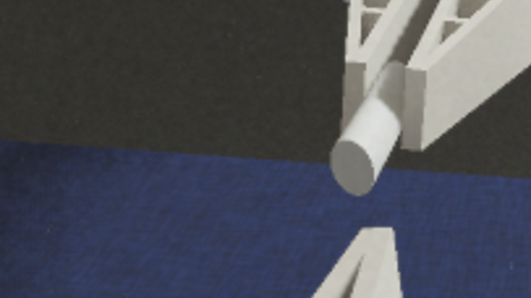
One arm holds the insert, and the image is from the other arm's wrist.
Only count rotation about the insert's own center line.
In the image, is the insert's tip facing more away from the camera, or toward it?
toward
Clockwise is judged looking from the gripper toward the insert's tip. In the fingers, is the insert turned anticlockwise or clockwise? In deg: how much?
clockwise, 23 degrees
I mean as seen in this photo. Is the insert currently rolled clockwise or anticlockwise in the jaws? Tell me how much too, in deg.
anticlockwise, 23 degrees
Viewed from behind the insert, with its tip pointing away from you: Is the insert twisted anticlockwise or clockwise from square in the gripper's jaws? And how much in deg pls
clockwise, 23 degrees
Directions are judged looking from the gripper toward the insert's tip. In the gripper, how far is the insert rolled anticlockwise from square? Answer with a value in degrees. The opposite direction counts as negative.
-23
